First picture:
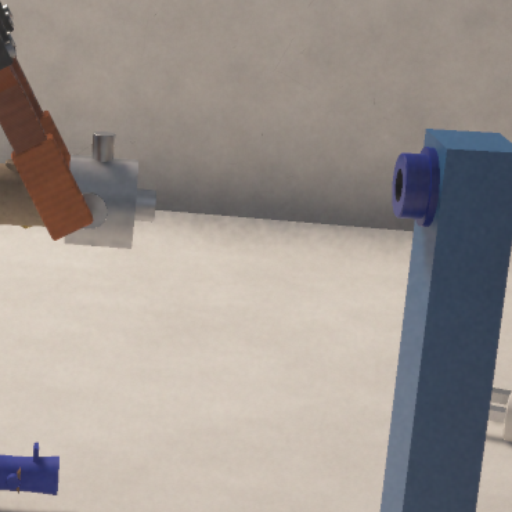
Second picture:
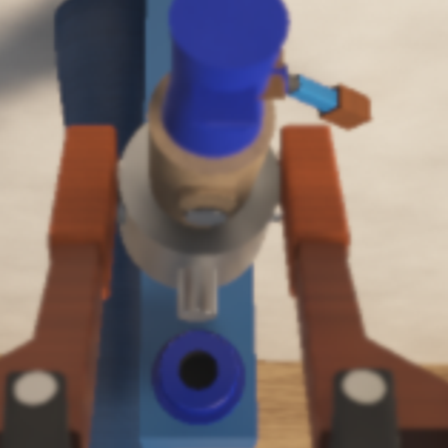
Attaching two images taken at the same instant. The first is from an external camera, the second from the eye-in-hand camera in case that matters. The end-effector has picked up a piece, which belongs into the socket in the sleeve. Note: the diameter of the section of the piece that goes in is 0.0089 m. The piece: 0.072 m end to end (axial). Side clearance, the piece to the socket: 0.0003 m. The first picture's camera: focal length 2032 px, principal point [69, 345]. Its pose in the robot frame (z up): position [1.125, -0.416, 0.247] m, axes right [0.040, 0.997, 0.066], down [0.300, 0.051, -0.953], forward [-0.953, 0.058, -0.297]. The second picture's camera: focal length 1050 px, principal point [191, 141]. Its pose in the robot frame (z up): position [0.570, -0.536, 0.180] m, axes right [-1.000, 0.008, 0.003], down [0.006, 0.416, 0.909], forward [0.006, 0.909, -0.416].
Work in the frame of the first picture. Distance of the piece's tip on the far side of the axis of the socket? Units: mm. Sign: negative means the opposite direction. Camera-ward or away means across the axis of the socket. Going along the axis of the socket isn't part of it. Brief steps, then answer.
The first picture: tip at [155, 206], socket at [398, 185]
The second picture: tip at [191, 230], socket at [198, 369]
Let g be the gap along the axis, d the offset away from the first picture's camera, and s the offset downward in the first picture
s ≈ 9.6 mm
In the first picture it looks 66.9 mm out along the axis: 0.98 g + 0.21 d = 66.9
In the second picture it looks -1.0 mm across the axis (right is positive): 0.98 d - 0.22 s = -1.0
Solving: g = 68.0 mm, d = 1.1 mm
=> 1.1
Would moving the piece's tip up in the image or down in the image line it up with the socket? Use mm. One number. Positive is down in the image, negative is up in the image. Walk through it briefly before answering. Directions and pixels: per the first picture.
Tip at [155, 206], socket at [398, 185]
Gap along the axis ≈ 68.3 mm
Pushed straight in, it lands at [395, 219]
Its miss has a component of 34.1 px down in the image
Scale that way ≈ 3.56 px/mm
Offset = 34.1 / 3.56 = 9.6 mm
=> -9.6
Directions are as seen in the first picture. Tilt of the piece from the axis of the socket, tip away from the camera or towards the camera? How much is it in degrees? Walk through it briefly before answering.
If it were straight, the piece would be seen about 84° from end-on
It's seen about 88° from end-on
Its rear end leans 88 - 84 = 4° away from the camera, so its tip points towards the camera
=> Towards, 4°
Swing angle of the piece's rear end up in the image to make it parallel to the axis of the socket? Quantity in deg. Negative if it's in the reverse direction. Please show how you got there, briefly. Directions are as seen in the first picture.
Tip at [155, 206]
30 mm back along its center line: [48, 197]
If it were straight, that would be at [48, 200]
The difference has a component of 2.4 px up in the image
At about 3.58 px/mm, that's 2.4 / 3.58 = 0.7 mm
Its rear end leans asin(0.7 / 30) = 1° that way, so its tip points down in the image
=> -1
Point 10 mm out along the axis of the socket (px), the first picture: [363, 183]
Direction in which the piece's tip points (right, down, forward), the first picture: [1.00, 0.08, -0.01]
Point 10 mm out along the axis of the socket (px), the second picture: [198, 360]
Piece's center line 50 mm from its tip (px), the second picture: [213, 105]
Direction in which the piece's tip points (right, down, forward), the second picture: [-0.06, 0.41, 0.91]
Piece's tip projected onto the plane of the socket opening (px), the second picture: [193, 329]
